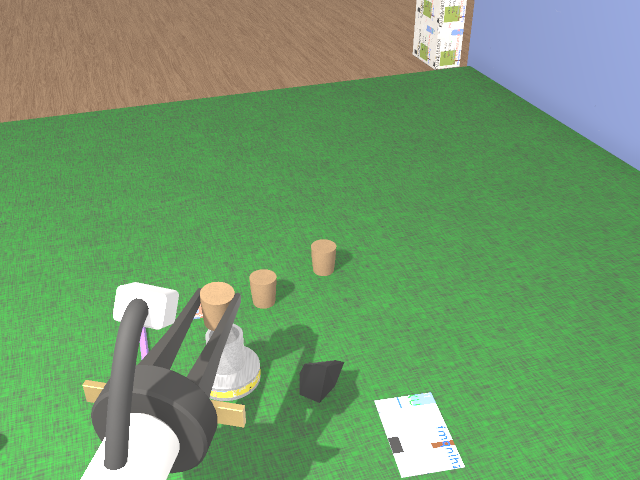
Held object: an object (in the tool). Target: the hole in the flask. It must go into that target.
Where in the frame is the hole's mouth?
[224, 334]

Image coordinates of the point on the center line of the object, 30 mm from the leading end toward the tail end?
[217, 295]

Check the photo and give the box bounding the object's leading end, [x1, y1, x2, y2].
[204, 311, 231, 331]

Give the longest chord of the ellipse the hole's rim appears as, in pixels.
31 px

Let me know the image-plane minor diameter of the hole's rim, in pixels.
19 px

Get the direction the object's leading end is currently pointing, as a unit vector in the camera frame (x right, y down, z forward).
[-0.07, 0.79, 0.61]

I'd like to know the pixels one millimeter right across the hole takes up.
1.1

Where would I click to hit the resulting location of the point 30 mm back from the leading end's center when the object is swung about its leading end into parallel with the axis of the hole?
[215, 293]

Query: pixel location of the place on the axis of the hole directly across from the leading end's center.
[221, 310]

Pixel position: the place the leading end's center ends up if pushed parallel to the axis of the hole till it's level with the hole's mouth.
[220, 345]

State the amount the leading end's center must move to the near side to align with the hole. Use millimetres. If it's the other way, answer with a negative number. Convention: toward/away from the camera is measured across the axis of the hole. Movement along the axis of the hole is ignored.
-14.6

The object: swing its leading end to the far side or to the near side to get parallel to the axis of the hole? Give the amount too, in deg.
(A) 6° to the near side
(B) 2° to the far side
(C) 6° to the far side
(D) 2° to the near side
A

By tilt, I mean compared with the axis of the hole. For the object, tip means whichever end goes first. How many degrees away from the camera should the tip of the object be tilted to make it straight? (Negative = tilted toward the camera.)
-6°

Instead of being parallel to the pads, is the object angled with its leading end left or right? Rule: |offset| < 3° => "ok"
left
